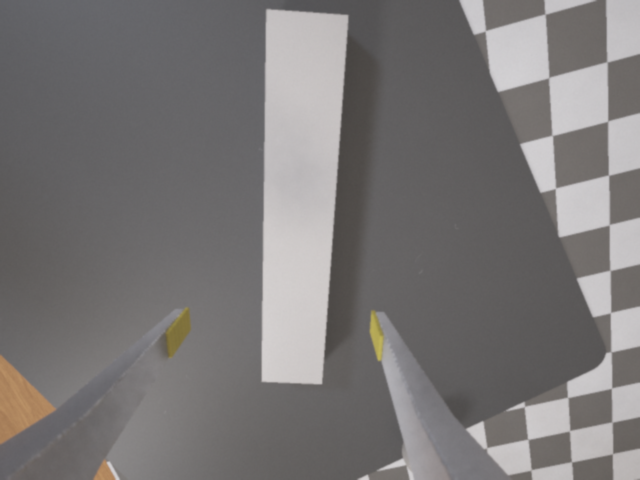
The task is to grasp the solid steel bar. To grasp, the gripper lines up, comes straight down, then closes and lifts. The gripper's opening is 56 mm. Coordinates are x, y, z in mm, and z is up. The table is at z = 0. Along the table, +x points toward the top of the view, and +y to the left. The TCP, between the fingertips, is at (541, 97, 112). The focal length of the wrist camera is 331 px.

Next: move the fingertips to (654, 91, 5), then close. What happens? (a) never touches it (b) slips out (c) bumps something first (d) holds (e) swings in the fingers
e
